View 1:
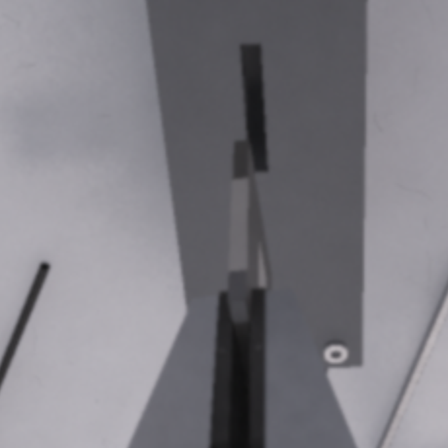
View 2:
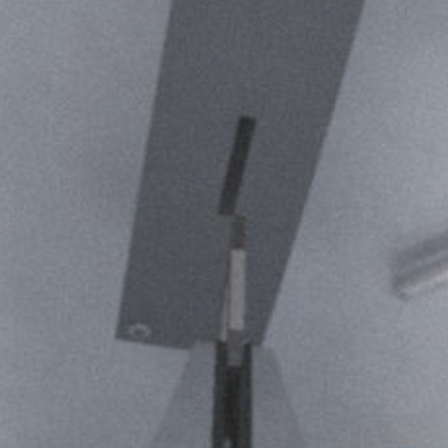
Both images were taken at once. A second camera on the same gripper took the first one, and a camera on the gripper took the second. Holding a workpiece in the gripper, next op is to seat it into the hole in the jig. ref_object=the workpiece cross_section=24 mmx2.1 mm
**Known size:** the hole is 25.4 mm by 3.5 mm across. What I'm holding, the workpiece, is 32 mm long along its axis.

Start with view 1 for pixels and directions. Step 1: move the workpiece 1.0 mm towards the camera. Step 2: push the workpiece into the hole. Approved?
Not yet. That move goes the wrong way. Twist the workpiece 5° clockwise, as seen from its tail end. Move the workpiece 1.0 mm away from the camera. Then push it straight in.
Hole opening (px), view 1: [254, 111]
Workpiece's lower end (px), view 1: [253, 208]
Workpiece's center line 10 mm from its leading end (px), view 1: [253, 253]
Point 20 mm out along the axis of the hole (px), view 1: [254, 180]
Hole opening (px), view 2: [236, 168]
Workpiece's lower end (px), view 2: [232, 265]
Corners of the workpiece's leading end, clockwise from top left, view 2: [233, 213], [245, 215], [231, 313], [219, 312]
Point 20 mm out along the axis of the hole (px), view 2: [234, 232]
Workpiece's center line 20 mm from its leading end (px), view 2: [229, 348]
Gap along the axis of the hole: 28.2 mm
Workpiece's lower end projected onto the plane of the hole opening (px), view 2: [235, 172]
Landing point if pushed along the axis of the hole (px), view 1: [254, 106]
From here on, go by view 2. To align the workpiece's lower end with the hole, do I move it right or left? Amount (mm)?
0.1 mm right
